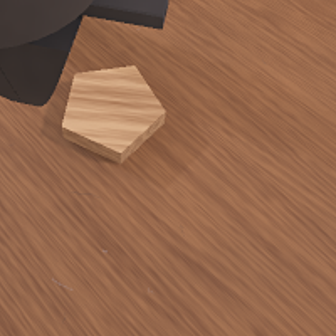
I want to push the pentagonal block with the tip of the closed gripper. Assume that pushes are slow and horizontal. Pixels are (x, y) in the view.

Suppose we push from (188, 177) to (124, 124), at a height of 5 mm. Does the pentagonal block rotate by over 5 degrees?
No.
